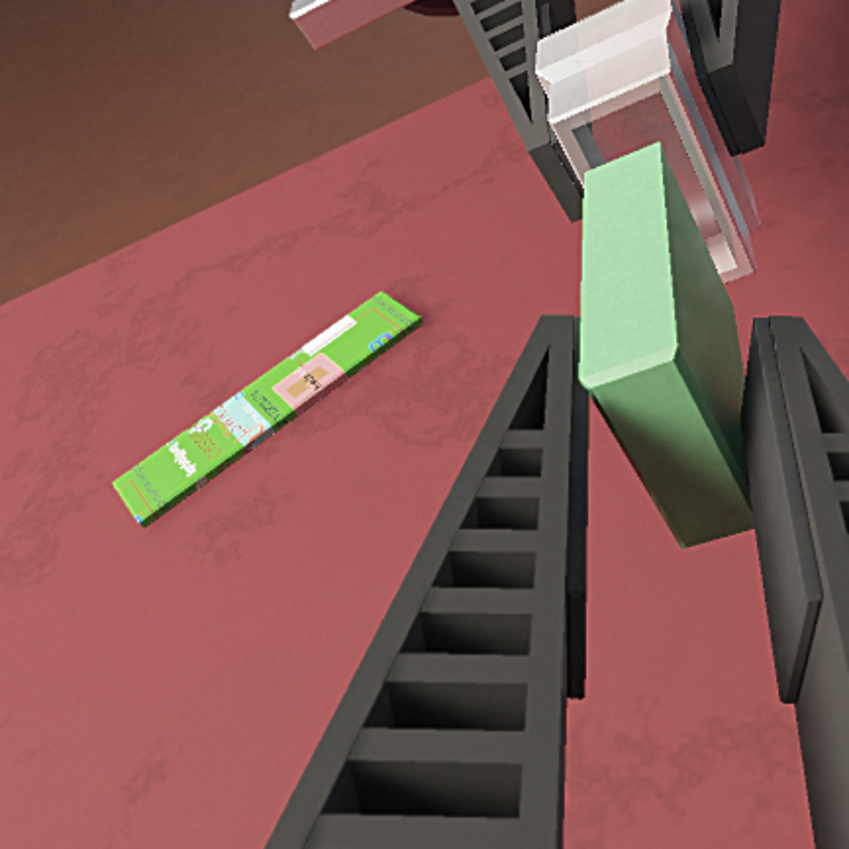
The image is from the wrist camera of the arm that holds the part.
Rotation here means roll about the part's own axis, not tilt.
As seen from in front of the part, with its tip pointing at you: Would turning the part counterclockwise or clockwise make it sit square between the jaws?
counterclockwise

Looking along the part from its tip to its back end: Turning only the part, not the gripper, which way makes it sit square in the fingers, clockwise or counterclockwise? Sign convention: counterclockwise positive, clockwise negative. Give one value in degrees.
25

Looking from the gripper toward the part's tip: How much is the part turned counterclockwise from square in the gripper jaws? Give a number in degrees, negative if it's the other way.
25

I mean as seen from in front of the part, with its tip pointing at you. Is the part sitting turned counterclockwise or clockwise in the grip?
clockwise
